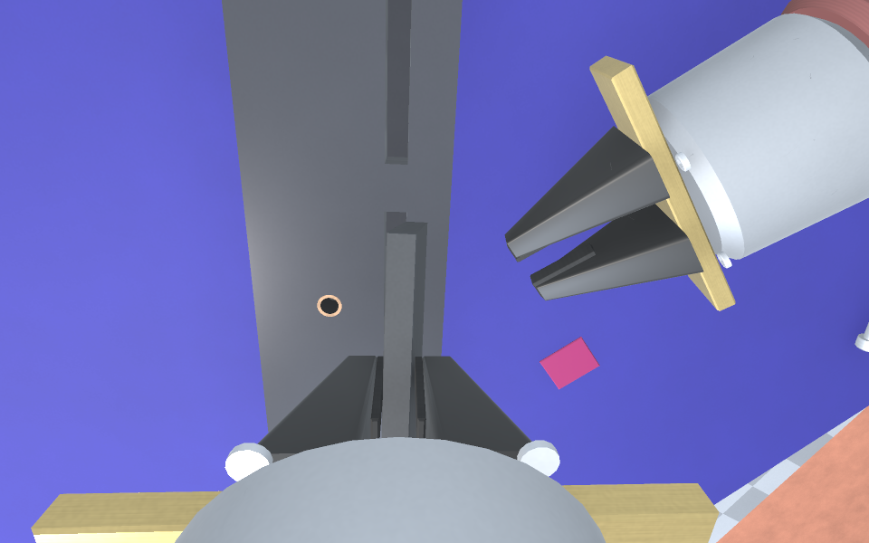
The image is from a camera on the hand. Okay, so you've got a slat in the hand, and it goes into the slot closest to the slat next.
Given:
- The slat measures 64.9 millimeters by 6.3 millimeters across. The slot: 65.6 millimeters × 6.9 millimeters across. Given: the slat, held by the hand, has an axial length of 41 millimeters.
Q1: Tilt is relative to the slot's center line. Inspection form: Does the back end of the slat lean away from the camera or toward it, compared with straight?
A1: The back end leans 12° toward the camera.

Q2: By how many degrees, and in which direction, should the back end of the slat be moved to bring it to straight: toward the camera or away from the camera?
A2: 12°, away from the camera

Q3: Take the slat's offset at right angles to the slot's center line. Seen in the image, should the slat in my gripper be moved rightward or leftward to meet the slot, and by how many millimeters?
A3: Leftward, 6 mm

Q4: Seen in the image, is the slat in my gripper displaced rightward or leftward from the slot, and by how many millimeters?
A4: Rightward, 6 mm

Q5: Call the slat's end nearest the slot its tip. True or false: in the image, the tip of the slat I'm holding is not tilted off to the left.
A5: True
